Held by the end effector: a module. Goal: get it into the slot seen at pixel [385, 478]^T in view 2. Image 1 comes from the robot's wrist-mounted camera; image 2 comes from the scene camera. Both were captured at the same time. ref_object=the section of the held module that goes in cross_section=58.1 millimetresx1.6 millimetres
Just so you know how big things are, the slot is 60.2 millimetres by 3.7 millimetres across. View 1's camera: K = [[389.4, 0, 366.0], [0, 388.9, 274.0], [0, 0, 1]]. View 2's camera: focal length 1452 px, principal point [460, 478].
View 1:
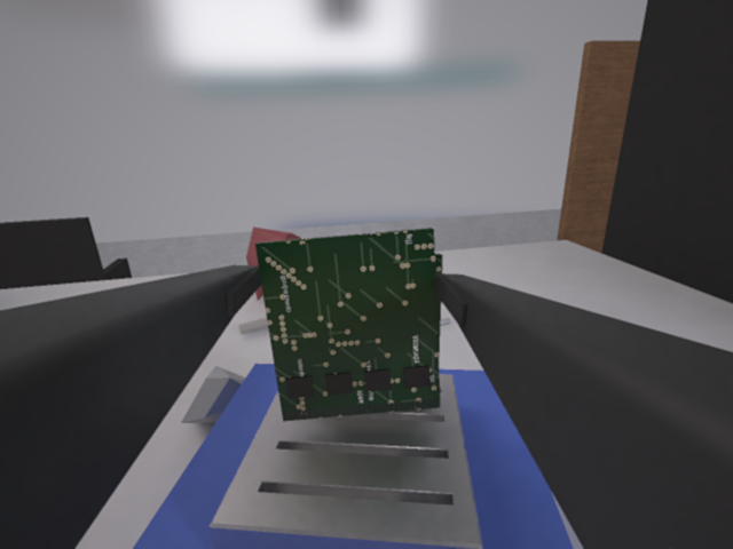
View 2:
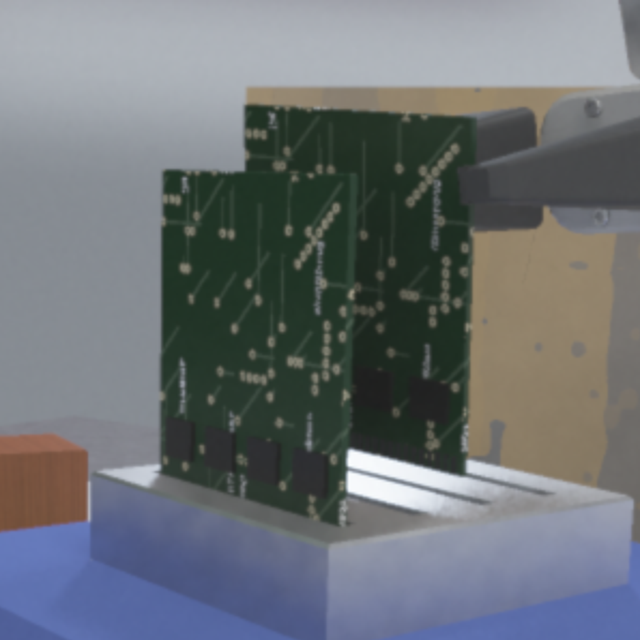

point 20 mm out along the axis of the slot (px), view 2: [389, 382]

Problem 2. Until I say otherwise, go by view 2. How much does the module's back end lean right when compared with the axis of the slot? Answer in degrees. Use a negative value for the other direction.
-1

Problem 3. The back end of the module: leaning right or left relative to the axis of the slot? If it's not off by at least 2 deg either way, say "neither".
neither
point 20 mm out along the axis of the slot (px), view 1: [358, 402]
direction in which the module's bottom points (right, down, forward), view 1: [0.08, 0.96, 0.26]
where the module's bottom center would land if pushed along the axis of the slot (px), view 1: [362, 428]

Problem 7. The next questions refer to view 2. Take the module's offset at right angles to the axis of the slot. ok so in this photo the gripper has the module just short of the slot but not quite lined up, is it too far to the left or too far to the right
too far to the left

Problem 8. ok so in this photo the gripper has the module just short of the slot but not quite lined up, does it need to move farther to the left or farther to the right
farther to the right
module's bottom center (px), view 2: [351, 449]
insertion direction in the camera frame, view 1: [0.03, 0.94, 0.34]
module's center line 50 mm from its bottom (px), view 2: [352, 199]

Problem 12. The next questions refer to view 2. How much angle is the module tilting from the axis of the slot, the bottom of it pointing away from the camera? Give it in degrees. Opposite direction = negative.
6
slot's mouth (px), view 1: [361, 449]

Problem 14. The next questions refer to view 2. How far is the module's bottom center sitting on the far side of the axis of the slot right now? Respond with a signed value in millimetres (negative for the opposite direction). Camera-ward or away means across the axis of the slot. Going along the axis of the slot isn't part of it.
-6.9

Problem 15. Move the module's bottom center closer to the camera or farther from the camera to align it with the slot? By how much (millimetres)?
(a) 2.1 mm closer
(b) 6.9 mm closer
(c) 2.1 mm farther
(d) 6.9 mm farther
d
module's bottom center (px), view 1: [361, 413]
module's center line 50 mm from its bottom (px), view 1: [349, 284]

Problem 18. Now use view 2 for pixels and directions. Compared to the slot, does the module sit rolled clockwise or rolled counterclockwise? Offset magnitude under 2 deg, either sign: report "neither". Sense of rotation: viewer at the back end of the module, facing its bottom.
counterclockwise

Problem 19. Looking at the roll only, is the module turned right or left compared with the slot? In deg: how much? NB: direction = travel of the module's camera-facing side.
right, 8 deg
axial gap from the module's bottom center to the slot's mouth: 6.9 mm
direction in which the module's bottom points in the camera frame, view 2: [-0.03, 0.96, 0.28]
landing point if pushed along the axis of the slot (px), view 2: [350, 483]
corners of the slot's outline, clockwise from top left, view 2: [290, 456], [303, 455], [494, 502], [481, 504]
